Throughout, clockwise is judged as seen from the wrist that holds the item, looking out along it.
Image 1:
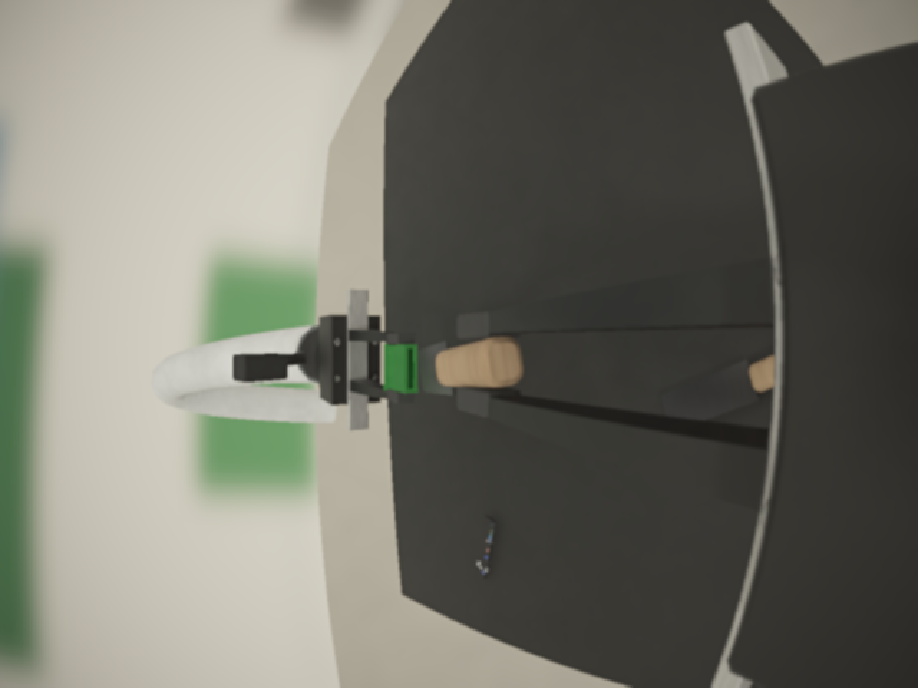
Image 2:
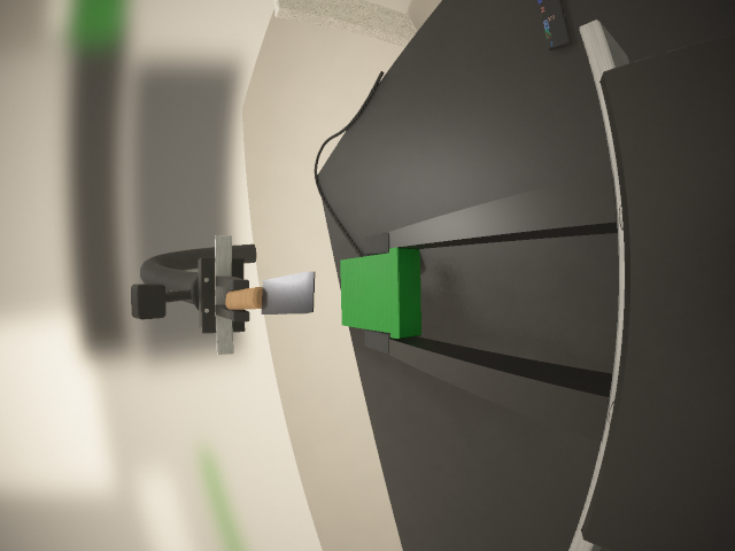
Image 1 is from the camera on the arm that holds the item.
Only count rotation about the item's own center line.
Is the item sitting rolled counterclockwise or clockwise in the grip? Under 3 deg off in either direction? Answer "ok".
counterclockwise
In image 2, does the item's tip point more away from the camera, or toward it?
toward
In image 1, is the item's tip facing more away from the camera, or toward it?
away
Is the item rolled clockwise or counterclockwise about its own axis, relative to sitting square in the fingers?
counterclockwise
